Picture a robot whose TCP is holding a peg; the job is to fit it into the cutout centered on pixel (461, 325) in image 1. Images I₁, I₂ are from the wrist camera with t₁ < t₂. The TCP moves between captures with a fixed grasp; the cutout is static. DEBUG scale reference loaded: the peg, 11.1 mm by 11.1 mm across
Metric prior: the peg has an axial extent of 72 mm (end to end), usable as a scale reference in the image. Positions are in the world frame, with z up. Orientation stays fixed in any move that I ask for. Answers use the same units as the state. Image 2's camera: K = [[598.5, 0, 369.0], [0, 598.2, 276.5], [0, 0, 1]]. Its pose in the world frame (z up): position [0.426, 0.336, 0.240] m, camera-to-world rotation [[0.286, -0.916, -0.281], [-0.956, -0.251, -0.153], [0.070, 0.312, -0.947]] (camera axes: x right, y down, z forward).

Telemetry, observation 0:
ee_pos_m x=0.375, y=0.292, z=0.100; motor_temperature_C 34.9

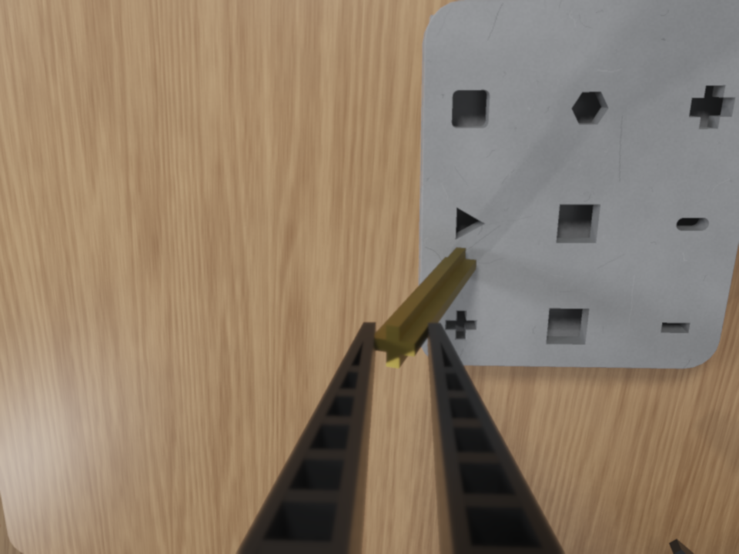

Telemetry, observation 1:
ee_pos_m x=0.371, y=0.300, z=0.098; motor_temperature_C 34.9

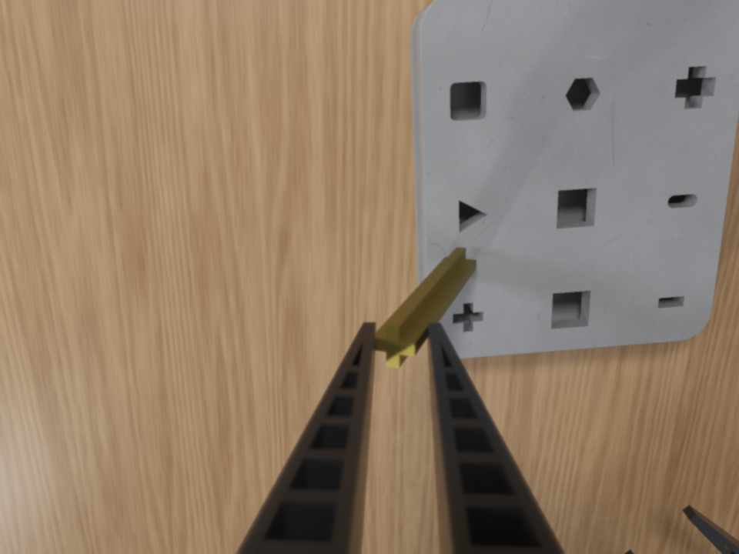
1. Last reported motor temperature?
34.9 C
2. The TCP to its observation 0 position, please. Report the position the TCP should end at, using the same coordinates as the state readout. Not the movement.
x=0.375, y=0.292, z=0.100
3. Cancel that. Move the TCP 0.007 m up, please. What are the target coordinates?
x=0.371, y=0.300, z=0.105
